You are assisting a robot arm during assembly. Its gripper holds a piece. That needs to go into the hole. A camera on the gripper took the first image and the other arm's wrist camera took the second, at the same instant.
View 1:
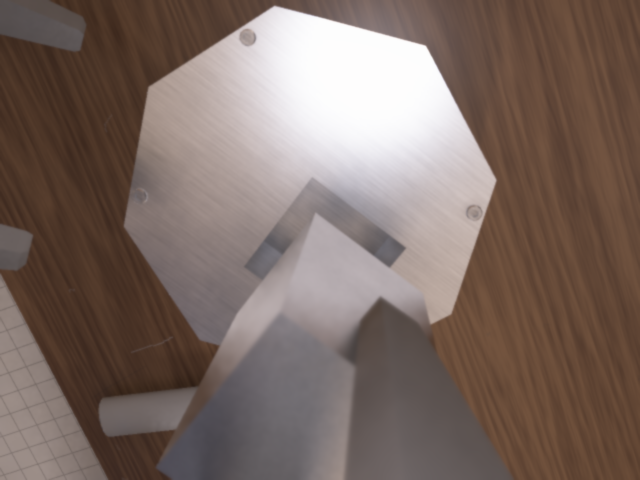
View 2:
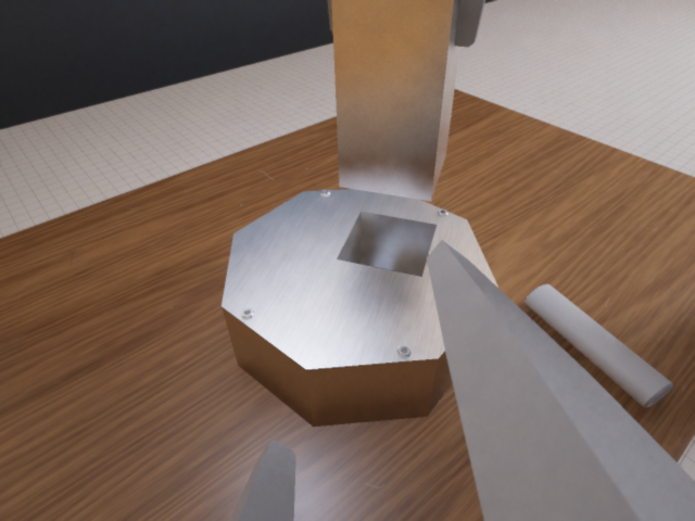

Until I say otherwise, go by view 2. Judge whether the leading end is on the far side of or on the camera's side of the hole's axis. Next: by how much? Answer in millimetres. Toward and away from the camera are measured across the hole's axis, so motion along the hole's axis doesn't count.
Far side, 5.0 mm
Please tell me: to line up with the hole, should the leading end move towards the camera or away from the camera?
Towards
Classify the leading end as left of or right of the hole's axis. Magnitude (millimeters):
Right, 1.0 mm
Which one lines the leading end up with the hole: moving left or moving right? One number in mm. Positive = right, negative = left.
-1.0
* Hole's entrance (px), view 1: (324, 257)
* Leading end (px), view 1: (328, 303)
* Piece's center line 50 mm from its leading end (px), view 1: (316, 376)
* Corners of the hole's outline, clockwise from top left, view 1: (312, 176), (406, 248), (335, 333), (243, 266)
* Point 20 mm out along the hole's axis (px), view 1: (320, 274)
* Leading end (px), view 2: (395, 170)
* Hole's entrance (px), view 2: (388, 241)
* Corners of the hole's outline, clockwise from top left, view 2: (361, 211), (437, 224), (422, 276), (336, 259)
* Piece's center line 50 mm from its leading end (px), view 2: (400, 60)
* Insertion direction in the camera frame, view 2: [0.00, 0.76, 0.65]
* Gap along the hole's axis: 38.7 mm
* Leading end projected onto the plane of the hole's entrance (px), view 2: (391, 235)
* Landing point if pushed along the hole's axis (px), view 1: (335, 265)
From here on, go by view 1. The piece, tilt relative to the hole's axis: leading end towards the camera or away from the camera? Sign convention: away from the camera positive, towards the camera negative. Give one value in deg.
0.7
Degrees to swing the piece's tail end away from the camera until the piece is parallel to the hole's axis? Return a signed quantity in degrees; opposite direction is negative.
0.7
